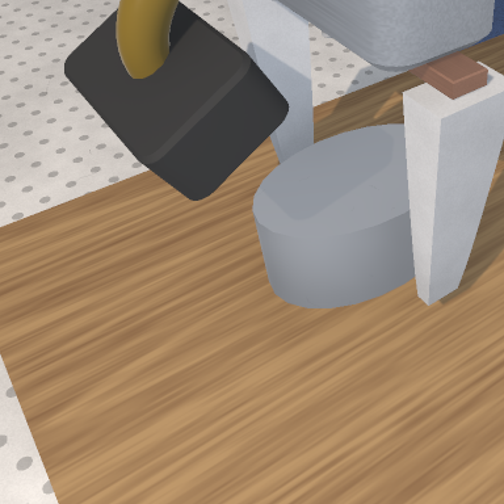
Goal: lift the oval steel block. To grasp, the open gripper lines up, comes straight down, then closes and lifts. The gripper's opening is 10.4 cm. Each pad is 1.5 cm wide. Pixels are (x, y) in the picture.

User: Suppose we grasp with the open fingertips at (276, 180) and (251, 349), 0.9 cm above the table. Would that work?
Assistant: No
